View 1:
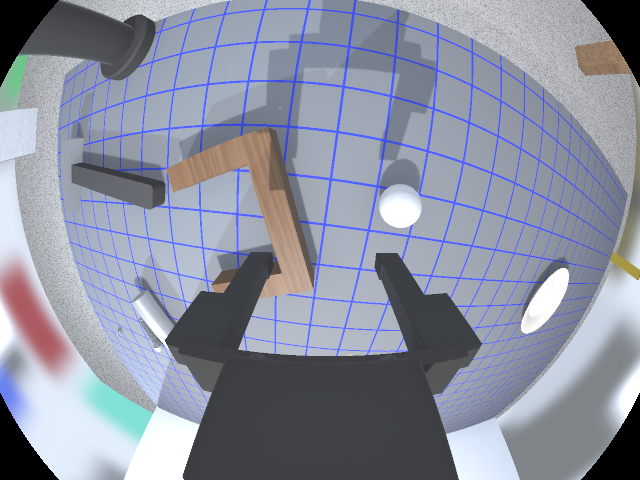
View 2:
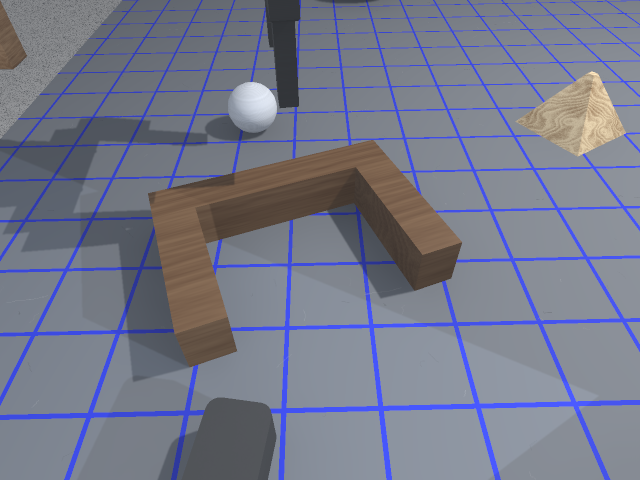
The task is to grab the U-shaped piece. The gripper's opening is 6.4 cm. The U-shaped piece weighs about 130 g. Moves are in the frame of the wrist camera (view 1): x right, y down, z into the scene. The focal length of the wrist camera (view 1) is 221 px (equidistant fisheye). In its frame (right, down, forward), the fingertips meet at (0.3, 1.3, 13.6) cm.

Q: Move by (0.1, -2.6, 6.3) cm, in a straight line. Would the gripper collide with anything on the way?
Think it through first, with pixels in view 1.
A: Path of the gripper's tip: (324, 260) to (324, 225)
Height above the table: 7.8 cm to 0.9 cm
After 4.9 cm, a finger hits the U-shaped piece at (285, 233).
Answer: Yes.

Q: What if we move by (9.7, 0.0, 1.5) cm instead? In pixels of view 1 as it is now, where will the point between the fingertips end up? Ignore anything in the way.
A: (449, 256)

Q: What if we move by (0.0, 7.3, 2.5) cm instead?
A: (323, 347)

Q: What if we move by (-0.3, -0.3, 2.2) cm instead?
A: (319, 252)

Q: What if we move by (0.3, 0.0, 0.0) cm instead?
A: (328, 260)

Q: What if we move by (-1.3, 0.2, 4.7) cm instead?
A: (307, 257)

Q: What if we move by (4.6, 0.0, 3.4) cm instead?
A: (381, 255)

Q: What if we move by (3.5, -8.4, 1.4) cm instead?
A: (371, 143)

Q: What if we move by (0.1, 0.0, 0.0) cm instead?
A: (325, 260)
